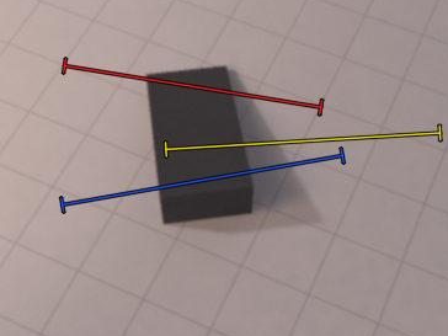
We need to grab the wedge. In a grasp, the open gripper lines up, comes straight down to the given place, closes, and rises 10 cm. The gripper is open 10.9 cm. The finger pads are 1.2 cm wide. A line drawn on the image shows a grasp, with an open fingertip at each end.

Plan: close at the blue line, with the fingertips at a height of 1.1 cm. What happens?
It's held firmly, and lifts cleanly.
